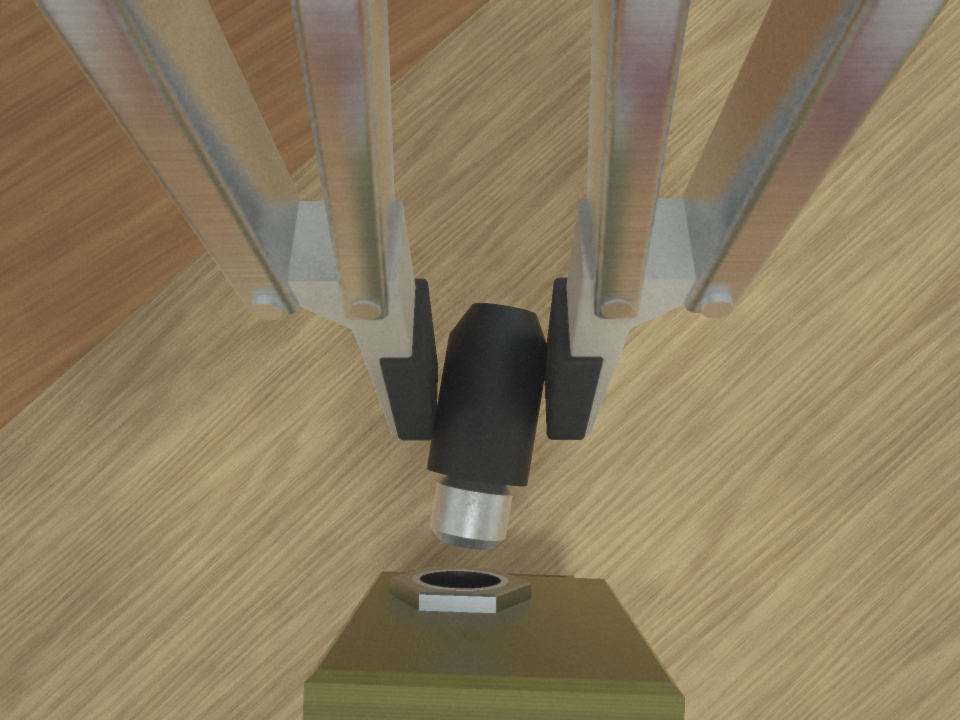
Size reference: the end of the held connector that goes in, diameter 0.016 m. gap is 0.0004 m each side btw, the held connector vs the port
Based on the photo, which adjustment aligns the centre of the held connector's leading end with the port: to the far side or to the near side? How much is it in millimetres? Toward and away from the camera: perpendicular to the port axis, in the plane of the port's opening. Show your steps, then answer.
Leading end at [465, 543], port at [460, 579]
Gap along the axis ≈ 7.0 mm
Pushed straight in, it lands at [464, 577]
Its miss has a component of 2.2 px to the far side
Scale that way ≈ 1.04 px/mm
Offset = 2.2 / 1.04 = 2.1 mm
Answer: 2.1 mm to the near side
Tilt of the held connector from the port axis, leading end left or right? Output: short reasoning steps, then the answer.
Leading end at [465, 543]
30 mm back along its center line: [489, 401]
If it were straight, that would be at [470, 399]
The difference has a component of 19.1 px right
At about 4.76 px/mm, that's 19.1 / 4.76 = 4.0 mm
Its rear end leans asin(4.0 / 30) = 8° that way, so its leading end points left
Answer: Left
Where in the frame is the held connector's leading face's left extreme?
[439, 539]
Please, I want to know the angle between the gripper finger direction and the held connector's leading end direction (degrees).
64
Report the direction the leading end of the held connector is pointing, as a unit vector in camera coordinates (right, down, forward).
[-0.16, 0.99, -0.05]
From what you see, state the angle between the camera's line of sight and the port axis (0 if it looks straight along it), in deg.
78
